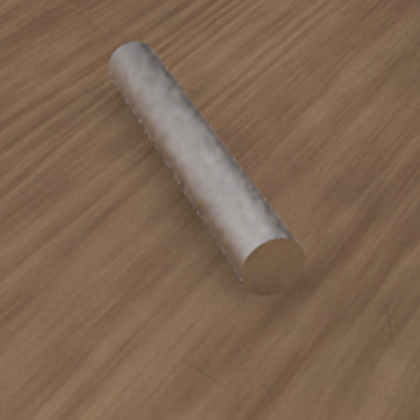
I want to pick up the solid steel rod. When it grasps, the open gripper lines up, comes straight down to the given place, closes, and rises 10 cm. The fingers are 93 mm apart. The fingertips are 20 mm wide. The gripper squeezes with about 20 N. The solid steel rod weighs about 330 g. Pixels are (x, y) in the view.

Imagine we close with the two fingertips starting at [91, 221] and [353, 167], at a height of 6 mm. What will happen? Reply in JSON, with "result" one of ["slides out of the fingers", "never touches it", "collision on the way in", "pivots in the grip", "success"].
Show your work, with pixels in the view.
Way in: clear.
The fingers overlap it by 14 mm from their tips.
Width at the pads: 19 mm
Once gripped, the pads press on it head-on.
Weight: about 330 g
Center of mass: [192, 151], 22 mm horizontally from the middle of where it's gripped
The pads can hold that.
Answer: {"result": "success"}
